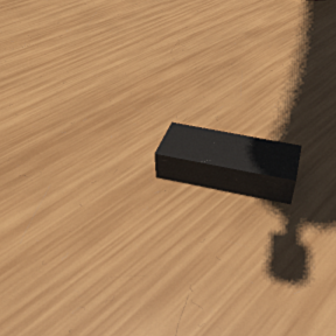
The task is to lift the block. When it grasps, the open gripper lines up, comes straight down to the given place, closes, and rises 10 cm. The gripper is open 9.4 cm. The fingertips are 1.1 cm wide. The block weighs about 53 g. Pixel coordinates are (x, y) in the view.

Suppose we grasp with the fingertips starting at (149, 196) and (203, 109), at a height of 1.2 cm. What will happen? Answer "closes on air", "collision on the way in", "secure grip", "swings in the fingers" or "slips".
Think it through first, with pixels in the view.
Way in: clear.
The fingers overlap it by 0.8 cm from their tips.
Width at the pads: 3.4 cm
Once gripped, the pads press on it head-on.
Weight: about 53 g
Center of mass: (228, 161), 3.3 cm horizontally from the middle of where it's gripped
The pads can hold that.
Answer: secure grip
